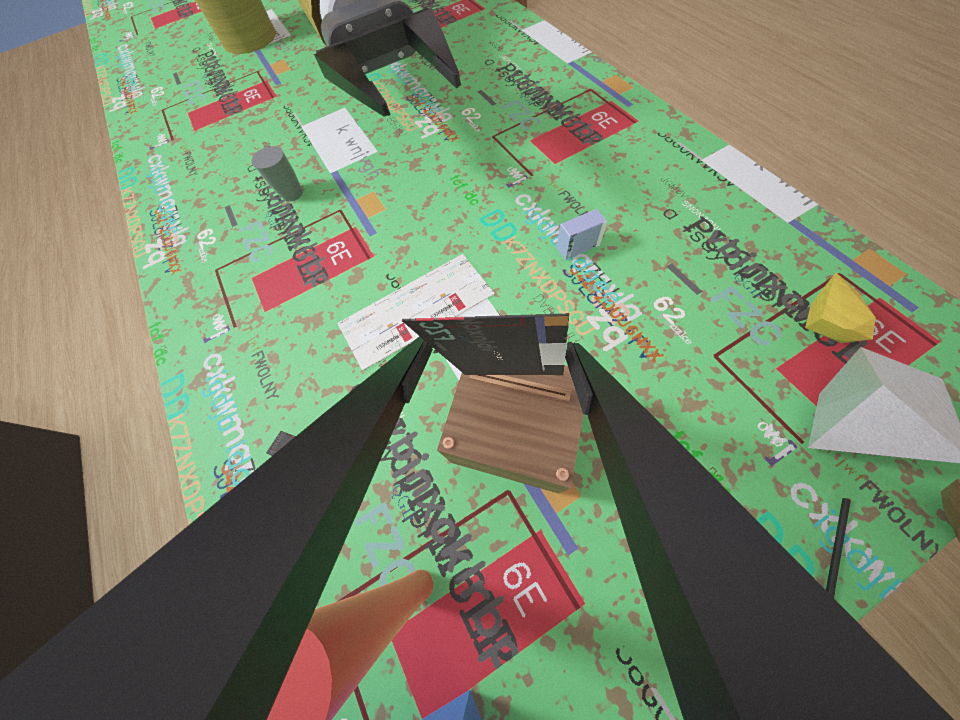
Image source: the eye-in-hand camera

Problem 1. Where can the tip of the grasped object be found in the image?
(512, 374)
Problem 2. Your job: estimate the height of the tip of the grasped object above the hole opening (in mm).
16 mm
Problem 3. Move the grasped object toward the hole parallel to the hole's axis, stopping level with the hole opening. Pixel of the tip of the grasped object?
(512, 384)
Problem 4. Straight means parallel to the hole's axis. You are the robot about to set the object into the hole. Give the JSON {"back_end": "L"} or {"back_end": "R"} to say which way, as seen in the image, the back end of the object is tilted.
{"back_end": "L"}
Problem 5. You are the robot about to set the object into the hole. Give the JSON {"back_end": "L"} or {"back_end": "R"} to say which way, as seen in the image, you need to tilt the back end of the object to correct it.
{"back_end": "R"}
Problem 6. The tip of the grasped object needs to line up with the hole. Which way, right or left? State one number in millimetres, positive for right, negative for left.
4
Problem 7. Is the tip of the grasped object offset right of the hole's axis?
No
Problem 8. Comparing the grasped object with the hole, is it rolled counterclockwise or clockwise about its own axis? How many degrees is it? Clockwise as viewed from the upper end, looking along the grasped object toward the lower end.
Counterclockwise, 12°
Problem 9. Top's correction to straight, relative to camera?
9° away from the camera.
